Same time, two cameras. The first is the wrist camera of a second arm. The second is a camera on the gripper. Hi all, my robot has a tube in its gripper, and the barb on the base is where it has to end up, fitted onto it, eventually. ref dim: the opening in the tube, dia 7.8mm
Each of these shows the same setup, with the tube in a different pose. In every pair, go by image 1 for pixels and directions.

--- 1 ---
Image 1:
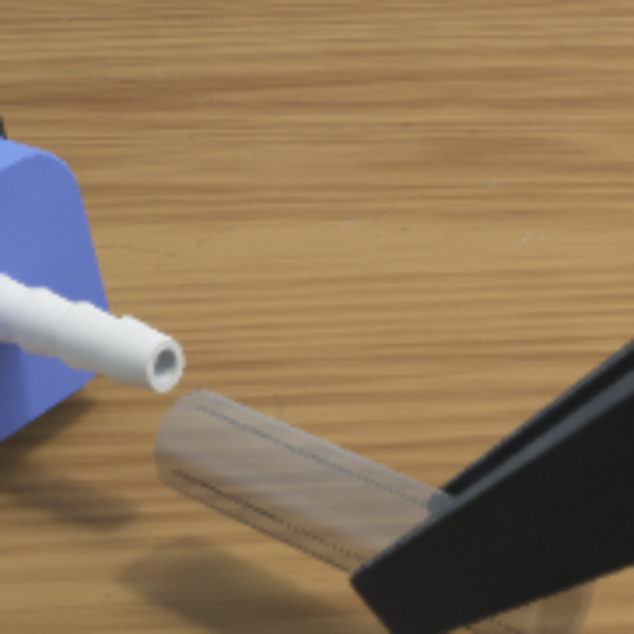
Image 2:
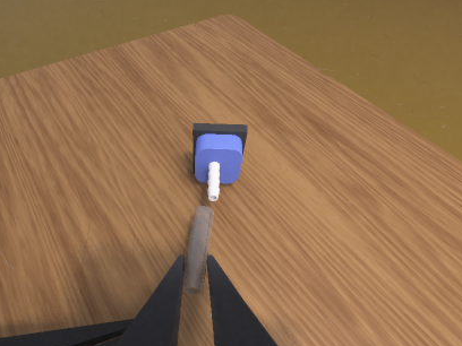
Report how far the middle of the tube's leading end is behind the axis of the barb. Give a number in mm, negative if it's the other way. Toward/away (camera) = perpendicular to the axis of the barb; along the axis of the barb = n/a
-0.6

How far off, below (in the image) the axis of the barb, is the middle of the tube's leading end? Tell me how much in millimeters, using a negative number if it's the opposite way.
6.9

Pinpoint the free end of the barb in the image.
[165, 365]

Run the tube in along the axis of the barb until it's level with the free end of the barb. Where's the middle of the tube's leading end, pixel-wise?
[145, 424]

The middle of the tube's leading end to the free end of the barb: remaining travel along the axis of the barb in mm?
6.7 mm

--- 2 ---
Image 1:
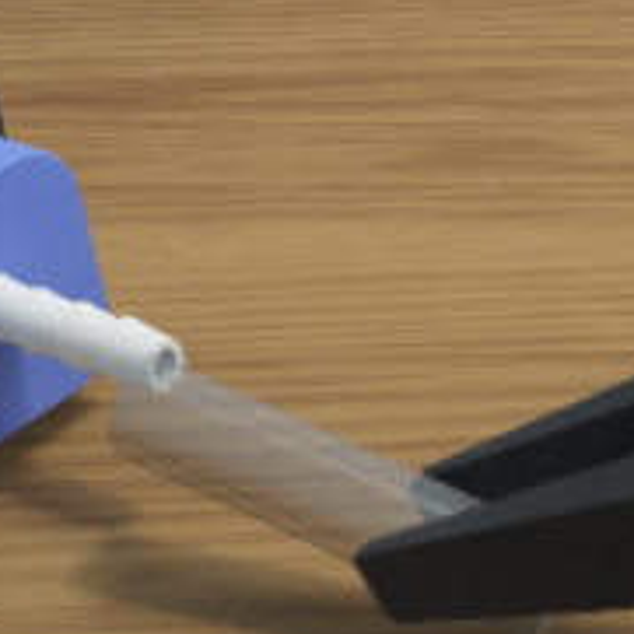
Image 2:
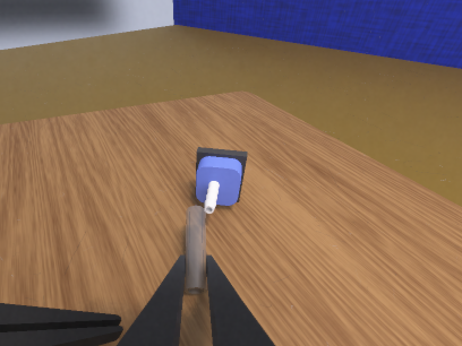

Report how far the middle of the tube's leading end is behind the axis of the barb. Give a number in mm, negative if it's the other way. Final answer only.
-5.8

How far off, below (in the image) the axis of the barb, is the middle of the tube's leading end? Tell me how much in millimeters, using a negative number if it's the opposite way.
5.1

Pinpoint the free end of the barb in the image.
[165, 365]

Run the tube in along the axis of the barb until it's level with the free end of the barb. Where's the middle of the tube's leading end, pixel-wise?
[119, 399]

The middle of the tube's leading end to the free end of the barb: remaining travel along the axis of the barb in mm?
2.4 mm

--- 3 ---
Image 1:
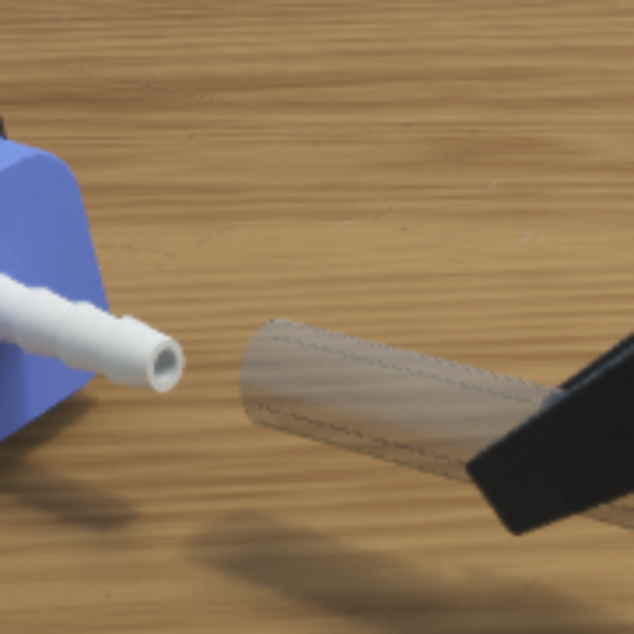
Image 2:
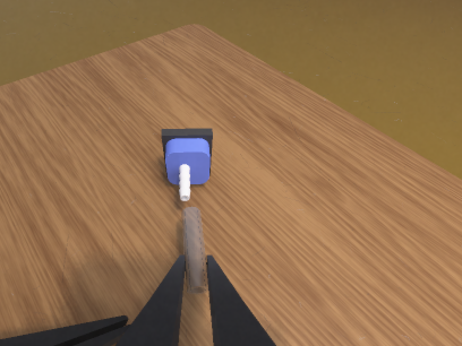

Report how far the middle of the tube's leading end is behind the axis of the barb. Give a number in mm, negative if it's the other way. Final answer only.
2.4

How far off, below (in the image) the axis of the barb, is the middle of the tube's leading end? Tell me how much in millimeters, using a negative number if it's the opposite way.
-2.9

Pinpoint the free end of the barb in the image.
[165, 365]

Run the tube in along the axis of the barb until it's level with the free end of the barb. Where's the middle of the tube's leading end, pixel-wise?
[186, 344]

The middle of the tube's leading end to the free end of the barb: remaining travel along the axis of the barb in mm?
11.9 mm

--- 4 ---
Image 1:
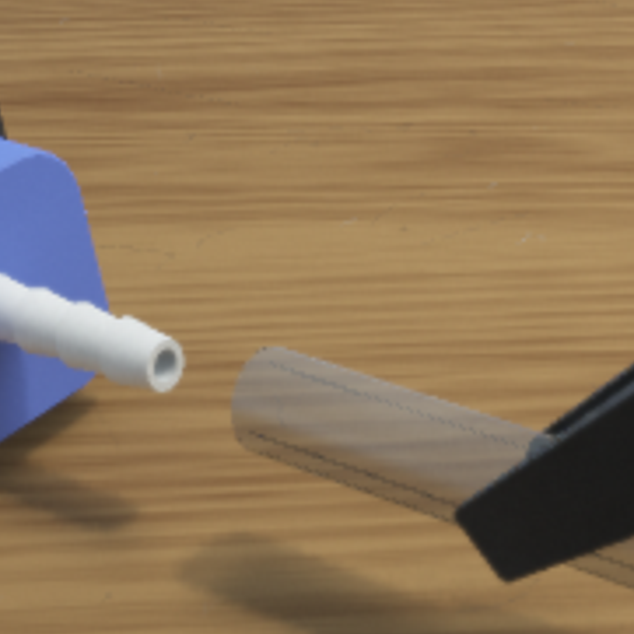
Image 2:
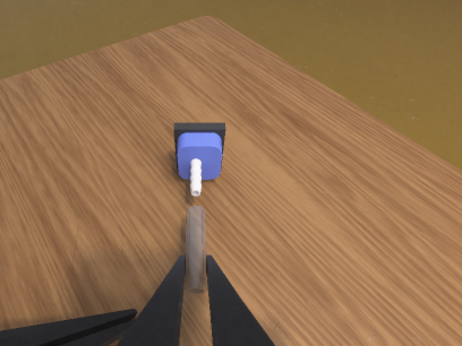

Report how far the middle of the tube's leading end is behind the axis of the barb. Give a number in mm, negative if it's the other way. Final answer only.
0.0

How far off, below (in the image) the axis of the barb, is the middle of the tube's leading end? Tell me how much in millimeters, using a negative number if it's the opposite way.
0.0

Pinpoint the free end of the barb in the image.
[165, 365]

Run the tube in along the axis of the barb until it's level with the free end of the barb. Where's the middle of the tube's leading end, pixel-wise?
[165, 365]

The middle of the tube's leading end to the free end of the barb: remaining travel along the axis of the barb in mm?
13.8 mm

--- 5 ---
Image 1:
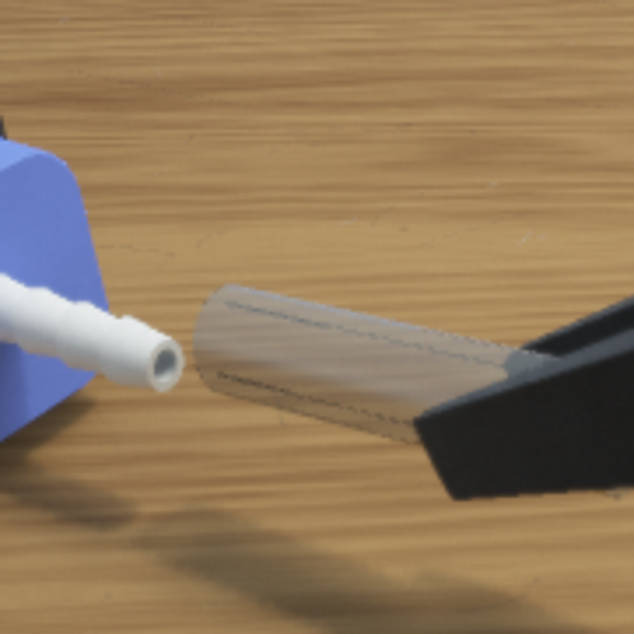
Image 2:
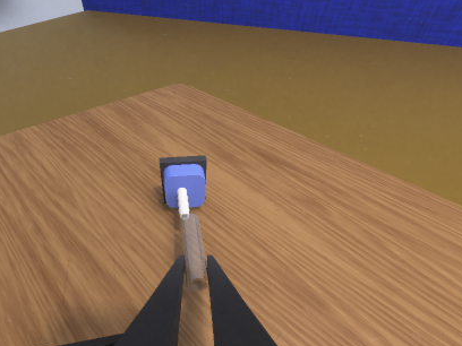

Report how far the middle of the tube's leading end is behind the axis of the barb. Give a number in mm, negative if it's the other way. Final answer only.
-0.3

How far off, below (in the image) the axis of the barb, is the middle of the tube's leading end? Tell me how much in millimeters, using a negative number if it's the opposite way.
-4.7

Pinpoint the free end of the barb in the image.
[165, 365]

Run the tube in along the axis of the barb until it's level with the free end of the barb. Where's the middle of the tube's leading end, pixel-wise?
[174, 322]

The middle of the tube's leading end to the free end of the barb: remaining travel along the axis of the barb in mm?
7.4 mm

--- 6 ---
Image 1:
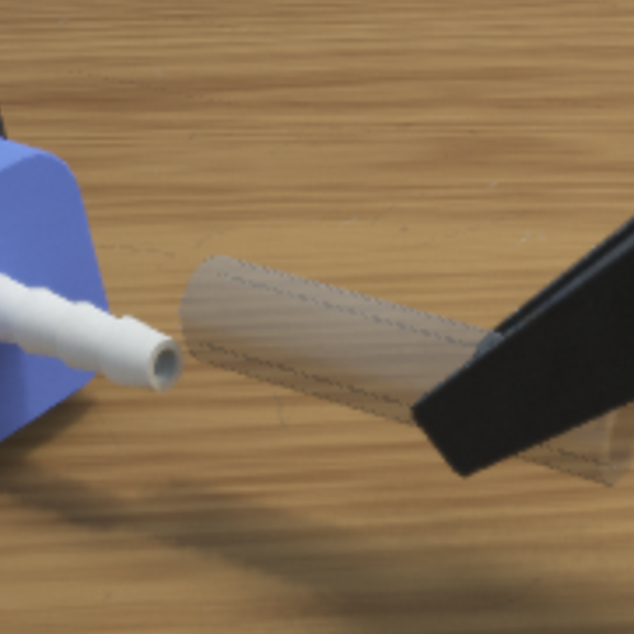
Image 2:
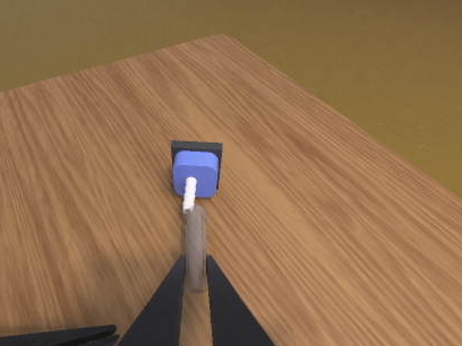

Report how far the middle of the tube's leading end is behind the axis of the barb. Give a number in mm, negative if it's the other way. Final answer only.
1.3

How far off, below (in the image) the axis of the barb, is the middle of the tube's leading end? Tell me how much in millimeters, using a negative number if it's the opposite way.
-7.3

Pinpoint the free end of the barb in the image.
[165, 365]

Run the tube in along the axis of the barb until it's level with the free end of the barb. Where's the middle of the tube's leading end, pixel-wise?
[189, 302]

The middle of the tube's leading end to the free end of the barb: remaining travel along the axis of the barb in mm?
3.1 mm
